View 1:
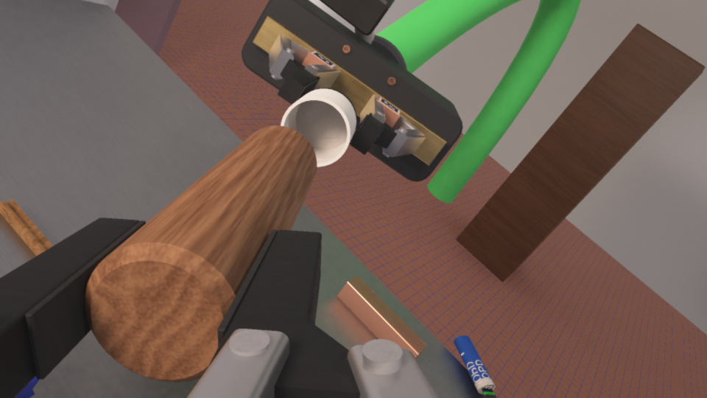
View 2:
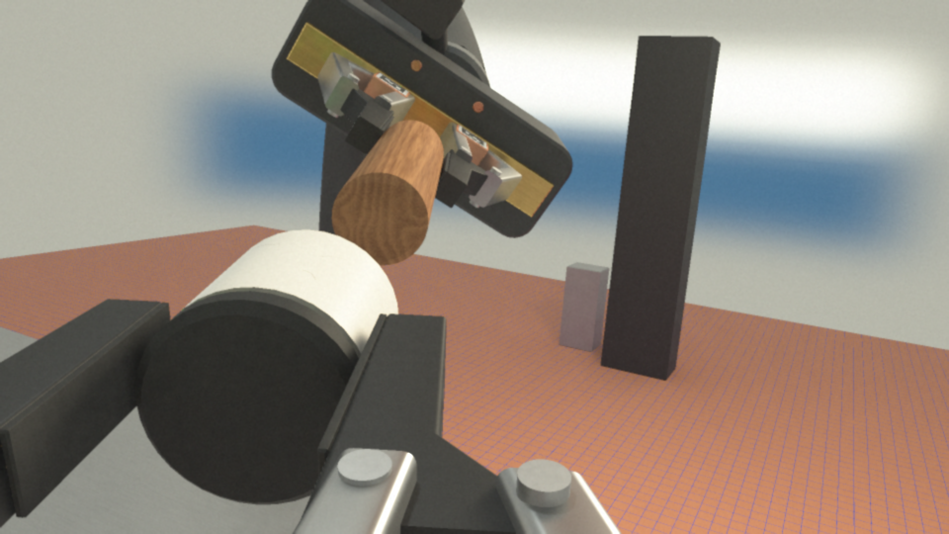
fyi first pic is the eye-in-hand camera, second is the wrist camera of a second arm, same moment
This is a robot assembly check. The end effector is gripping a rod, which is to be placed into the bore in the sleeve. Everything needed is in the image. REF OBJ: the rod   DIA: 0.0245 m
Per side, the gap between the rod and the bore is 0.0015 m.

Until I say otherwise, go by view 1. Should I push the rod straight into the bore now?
Not yet. Swing the rod's back end 2.0 deg left, pivoting on its tip. Shift the rod 1.6 mm right and 2.3 mm down in the image. Then push it straight in.
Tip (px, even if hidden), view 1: (279,162)
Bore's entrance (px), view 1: (315,132)
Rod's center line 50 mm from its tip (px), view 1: (237,217)
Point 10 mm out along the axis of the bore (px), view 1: (311,137)
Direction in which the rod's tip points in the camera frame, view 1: [0.06, -0.32, 0.94]
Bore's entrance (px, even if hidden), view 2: (311,313)
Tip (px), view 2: (379,222)
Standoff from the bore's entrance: 58.1 mm
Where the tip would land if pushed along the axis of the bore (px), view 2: (326,309)
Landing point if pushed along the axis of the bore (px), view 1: (311,127)

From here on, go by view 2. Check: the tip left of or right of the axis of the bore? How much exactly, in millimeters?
Right, 2.6 mm

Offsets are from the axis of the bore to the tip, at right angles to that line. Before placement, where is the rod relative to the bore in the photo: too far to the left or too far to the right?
It's too far to the right.
